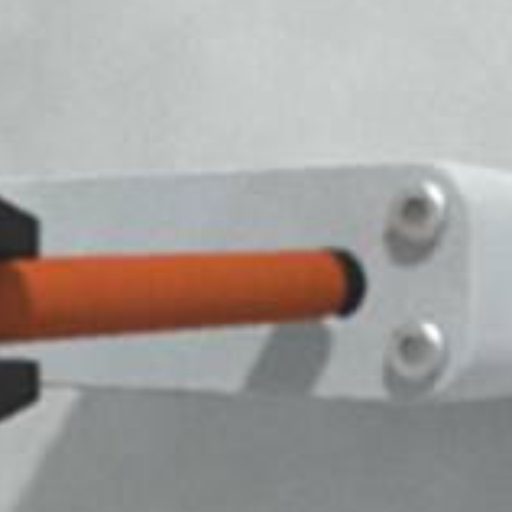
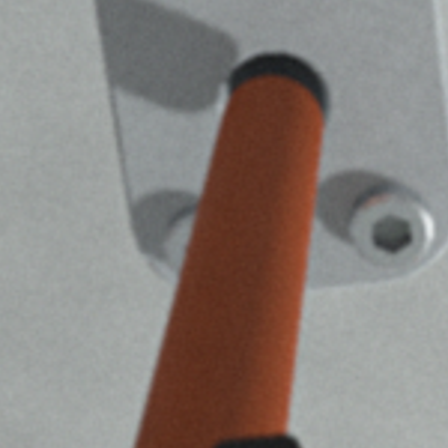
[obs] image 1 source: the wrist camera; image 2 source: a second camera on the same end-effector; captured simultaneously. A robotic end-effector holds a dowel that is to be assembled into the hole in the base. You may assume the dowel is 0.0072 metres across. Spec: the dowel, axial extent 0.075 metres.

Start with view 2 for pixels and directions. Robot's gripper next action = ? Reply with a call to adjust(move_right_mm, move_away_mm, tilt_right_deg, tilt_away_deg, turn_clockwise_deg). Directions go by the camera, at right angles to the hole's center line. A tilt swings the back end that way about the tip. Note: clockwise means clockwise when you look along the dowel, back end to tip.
adjust(0.0, 0.1, 3, 4, 0)

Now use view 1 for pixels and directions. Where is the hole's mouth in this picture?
(331, 285)

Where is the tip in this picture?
(315, 285)

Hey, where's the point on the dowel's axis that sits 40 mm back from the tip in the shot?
(40, 299)

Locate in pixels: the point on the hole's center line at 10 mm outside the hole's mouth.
(281, 284)

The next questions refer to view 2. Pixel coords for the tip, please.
(272, 125)

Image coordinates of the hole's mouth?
(274, 102)

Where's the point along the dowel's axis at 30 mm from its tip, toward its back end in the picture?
(220, 393)

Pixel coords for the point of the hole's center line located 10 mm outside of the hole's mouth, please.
(269, 180)

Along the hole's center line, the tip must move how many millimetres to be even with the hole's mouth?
3 mm

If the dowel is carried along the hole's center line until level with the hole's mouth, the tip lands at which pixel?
(273, 101)

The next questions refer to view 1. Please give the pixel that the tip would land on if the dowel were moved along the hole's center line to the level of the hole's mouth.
(331, 285)
